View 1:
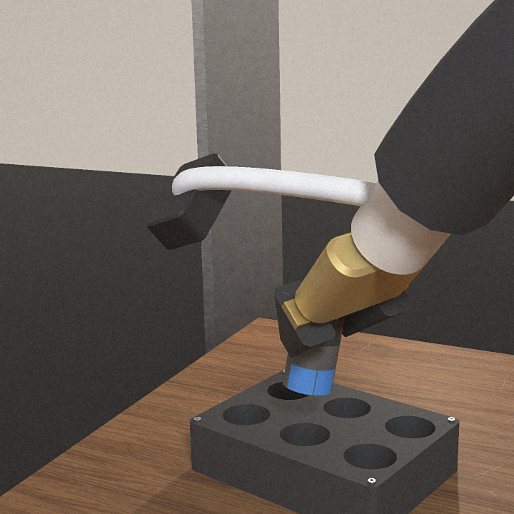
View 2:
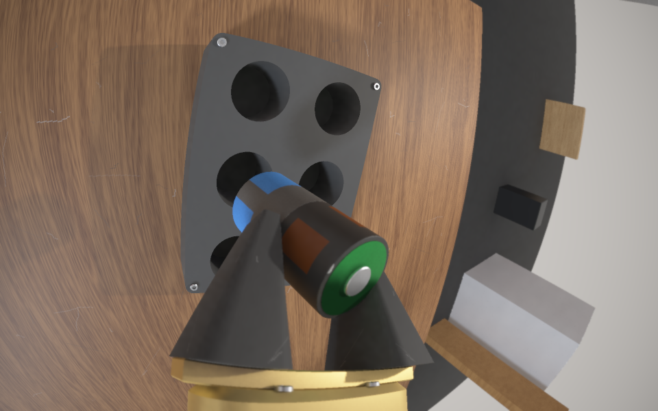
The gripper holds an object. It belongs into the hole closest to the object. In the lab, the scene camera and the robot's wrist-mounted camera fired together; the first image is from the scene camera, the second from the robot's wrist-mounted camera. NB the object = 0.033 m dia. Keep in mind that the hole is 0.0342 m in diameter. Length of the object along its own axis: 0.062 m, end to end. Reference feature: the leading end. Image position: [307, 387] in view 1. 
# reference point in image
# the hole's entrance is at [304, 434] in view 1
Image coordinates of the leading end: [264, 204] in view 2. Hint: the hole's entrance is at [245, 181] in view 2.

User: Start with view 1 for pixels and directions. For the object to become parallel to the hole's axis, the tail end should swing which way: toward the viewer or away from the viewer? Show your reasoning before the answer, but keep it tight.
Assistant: Leading end at [307, 387]
20 mm back along its center line: [312, 358]
If it were straight, that would be at [306, 359]
The difference has a component of 1.2 px away from the viewer
At about 0.58 px/mm, that's 1.2 / 0.58 = 2.1 mm
Its tail end leans asin(2.1 / 20) = 6° that way, so its leading end points toward the viewer
=> toward

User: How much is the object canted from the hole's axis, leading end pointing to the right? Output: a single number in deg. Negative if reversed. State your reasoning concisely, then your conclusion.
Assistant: Leading end at [307, 387]
20 mm back along its center line: [312, 358]
If it were straight, that would be at [306, 359]
The difference has a component of 5.2 px to the right
At about 1.52 px/mm, that's 5.2 / 1.52 = 3.4 mm
Its tail end leans asin(3.4 / 20) = 10° that way, so its leading end points to the left
=> -10

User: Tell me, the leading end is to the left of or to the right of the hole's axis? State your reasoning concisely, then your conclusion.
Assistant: Leading end at [307, 387], hole at [304, 434]
Gap along the axis ≈ 34.8 mm
Pushed straight in, it lands at [307, 434]
Its miss has a component of 2.5 px to the right
Scale that way ≈ 1.48 px/mm
Offset = 2.5 / 1.48 = 1.7 mm
=> right

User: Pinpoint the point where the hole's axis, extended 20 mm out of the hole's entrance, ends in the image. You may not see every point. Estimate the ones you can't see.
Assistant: [304, 407]

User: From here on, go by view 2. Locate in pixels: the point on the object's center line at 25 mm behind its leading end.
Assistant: [294, 230]

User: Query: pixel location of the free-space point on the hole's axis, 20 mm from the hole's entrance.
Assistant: [255, 191]

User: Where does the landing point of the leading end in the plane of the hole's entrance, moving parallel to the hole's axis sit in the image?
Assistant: [245, 184]
